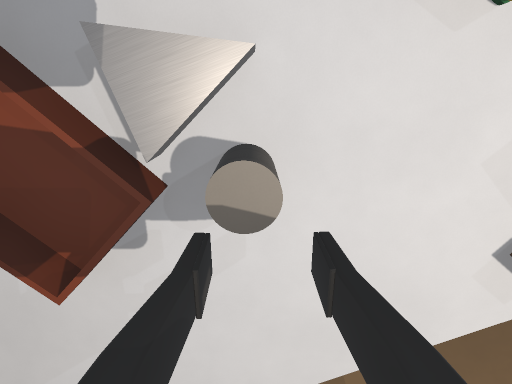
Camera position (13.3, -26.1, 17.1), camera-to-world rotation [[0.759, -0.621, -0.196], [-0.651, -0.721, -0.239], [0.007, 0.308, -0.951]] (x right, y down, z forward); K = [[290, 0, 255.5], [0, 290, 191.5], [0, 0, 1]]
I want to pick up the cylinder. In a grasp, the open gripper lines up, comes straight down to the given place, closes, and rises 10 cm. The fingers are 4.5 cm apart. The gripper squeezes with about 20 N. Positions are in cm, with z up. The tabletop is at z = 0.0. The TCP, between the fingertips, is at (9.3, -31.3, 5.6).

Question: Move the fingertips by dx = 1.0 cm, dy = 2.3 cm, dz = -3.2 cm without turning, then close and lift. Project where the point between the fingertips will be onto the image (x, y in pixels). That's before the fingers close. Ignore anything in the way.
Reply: (245, 181)

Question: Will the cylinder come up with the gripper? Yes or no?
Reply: Yes
